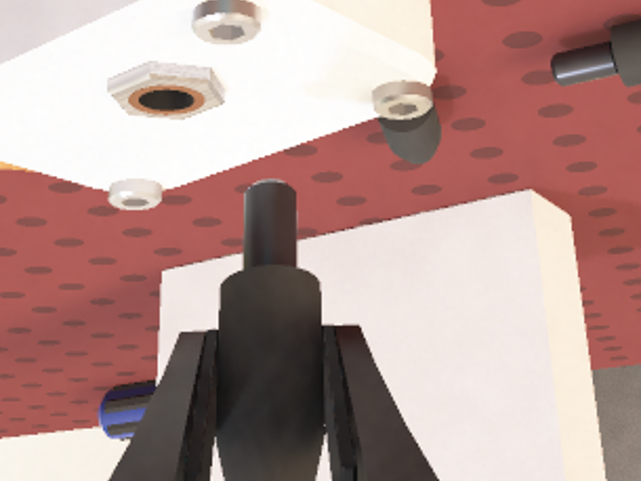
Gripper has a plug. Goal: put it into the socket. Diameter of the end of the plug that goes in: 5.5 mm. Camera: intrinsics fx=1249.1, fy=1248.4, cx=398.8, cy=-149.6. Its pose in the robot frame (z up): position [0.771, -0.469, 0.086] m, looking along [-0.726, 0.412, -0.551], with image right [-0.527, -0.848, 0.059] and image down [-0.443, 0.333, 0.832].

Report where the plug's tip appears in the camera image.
(270, 188)
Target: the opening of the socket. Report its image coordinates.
(166, 100)
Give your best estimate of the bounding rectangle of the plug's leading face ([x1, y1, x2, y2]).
[251, 178, 288, 197]
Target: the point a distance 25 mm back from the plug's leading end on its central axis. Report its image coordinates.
(270, 435)
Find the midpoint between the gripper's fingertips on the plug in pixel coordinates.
(270, 363)
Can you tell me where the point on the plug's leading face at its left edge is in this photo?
(251, 188)
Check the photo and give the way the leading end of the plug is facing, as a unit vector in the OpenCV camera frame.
[-0.07, -0.71, 0.70]
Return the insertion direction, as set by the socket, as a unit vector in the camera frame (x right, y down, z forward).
[-0.06, -0.83, 0.55]
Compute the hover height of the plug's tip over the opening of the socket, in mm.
9.8 mm
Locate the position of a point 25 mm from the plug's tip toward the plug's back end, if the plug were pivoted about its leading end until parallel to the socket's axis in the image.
(270, 448)
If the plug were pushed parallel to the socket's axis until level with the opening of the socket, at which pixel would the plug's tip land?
(269, 100)
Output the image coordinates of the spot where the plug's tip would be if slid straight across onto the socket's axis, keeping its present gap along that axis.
(162, 188)
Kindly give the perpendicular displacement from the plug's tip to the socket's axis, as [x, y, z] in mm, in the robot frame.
[7.3, 8.4, 0.0]
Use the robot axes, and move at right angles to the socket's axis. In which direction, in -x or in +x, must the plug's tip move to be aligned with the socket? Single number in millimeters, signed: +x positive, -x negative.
7.3
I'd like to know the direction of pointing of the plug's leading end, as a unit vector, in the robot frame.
[-0.15, 0.11, -0.98]
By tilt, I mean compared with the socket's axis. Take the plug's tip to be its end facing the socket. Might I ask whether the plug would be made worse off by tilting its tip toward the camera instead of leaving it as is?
No
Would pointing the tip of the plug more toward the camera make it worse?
No
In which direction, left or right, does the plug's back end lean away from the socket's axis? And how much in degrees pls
0°
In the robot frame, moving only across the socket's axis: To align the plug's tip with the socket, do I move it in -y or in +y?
+y
